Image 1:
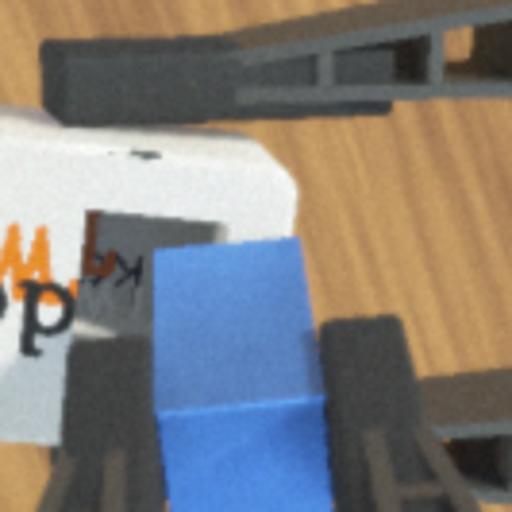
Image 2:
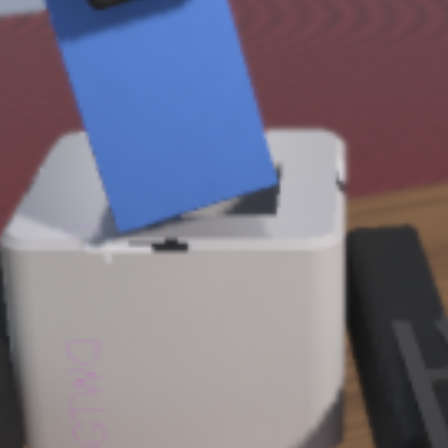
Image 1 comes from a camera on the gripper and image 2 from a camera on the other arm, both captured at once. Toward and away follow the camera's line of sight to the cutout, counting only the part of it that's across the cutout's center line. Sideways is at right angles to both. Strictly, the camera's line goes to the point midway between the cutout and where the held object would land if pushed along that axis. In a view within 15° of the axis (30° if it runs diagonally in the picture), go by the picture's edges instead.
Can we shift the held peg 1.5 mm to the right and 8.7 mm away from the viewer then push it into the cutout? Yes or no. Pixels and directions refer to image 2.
No. Tilt the held peg's back end 13.7° to the right and 6.1° toward the viewer, pivoting on its tip. Twist it 14.2° clockwise, as seen from its back end. Then make that move, and guide it straight in.
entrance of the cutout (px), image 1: (150, 286)
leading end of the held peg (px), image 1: (233, 305)
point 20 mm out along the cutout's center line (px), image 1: (172, 338)
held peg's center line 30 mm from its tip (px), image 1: (246, 463)
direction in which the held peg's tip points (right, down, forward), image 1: [-0.08, -0.51, 0.86]
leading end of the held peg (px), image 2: (189, 192)
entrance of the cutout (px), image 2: (204, 188)
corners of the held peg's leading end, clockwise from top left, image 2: (107, 200), (251, 155), (279, 184), (119, 235)
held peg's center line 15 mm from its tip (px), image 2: (144, 43)
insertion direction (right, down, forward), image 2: [0.03, 0.93, 0.38]
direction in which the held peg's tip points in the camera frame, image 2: [0.27, 0.92, 0.27]
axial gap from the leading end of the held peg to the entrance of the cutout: 2.7 mm
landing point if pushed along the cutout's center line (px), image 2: (190, 219)
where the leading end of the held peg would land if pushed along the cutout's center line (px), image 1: (229, 299)

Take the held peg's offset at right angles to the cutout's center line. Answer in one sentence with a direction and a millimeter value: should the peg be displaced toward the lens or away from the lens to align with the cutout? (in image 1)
It should be displaced 5.3 mm toward the lens.

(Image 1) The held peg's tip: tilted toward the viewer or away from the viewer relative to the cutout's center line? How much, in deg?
toward, 9.6°

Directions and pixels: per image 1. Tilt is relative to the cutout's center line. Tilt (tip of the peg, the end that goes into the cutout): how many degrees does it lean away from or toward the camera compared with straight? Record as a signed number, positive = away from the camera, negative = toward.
-9.6°
